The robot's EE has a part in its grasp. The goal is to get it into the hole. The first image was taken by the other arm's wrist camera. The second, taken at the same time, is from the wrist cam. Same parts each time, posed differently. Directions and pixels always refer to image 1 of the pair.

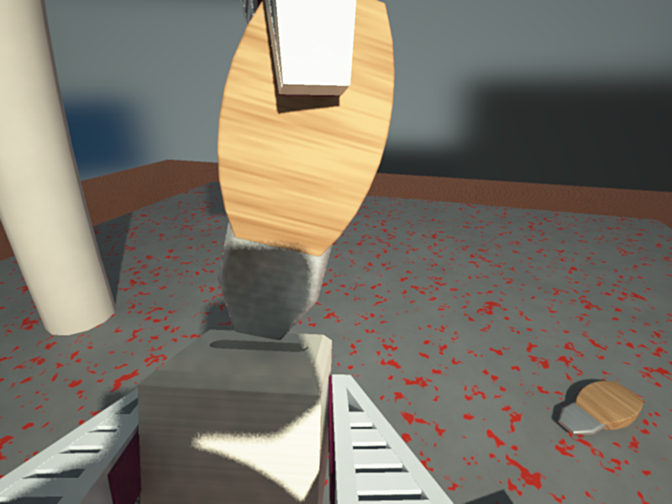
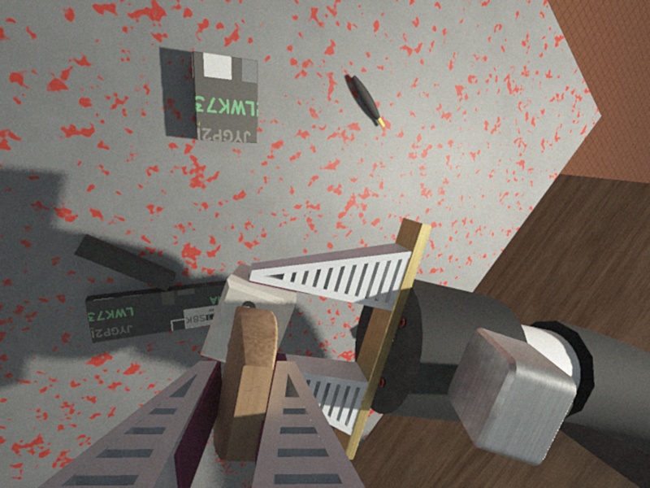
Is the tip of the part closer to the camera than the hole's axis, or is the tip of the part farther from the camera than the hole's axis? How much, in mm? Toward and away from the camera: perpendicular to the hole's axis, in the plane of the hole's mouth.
0.2 mm farther

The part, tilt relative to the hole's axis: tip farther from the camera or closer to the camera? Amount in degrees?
11° farther

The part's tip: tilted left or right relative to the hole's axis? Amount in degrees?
11° left

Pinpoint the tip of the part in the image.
(258, 333)

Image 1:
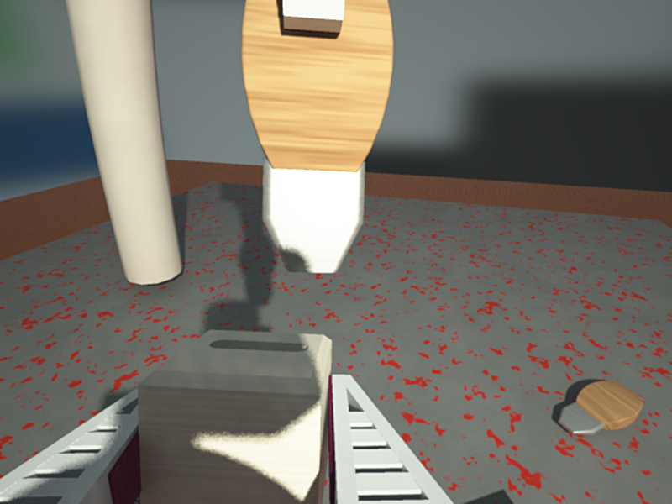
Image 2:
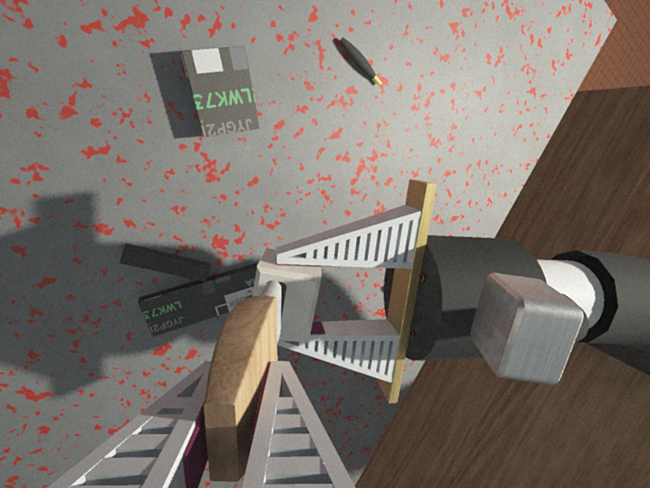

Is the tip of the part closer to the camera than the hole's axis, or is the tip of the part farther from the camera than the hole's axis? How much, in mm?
2.8 mm closer

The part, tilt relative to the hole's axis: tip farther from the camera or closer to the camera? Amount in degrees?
3° closer

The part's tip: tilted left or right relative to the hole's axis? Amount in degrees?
0°

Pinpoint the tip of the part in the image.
(312, 271)

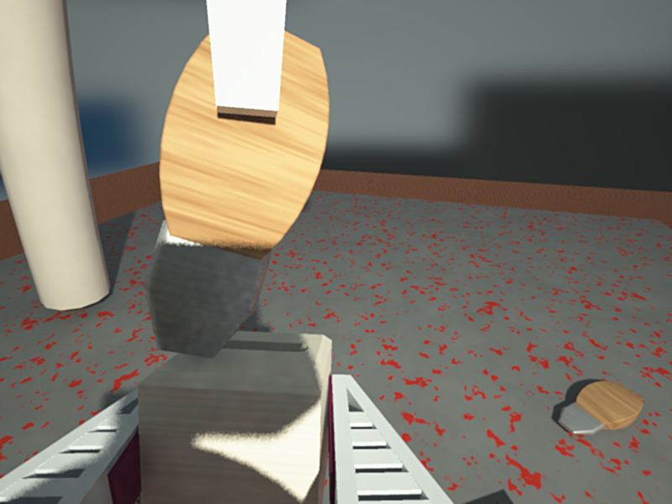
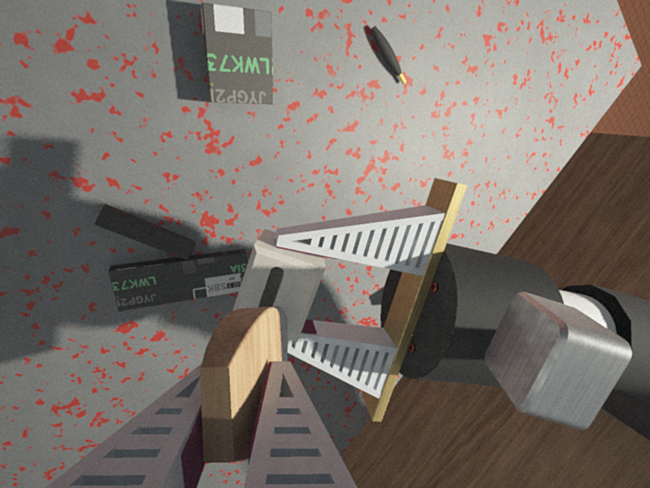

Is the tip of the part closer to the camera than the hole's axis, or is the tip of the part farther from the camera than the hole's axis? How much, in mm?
5.6 mm closer

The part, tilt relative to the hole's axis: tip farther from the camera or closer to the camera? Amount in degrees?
5° closer

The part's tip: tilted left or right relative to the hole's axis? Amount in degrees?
16° left

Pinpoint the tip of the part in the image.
(186, 352)

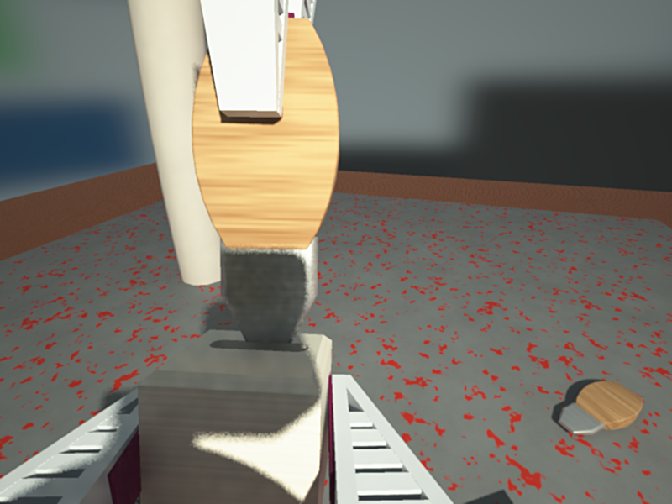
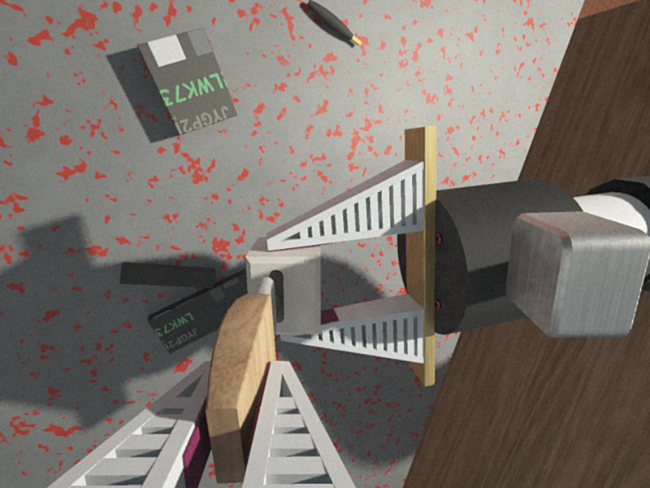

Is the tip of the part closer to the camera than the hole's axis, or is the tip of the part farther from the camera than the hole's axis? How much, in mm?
1.4 mm farther

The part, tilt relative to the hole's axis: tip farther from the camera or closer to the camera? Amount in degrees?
0°

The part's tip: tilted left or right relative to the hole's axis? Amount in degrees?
1° right

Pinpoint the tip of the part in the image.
(269, 340)
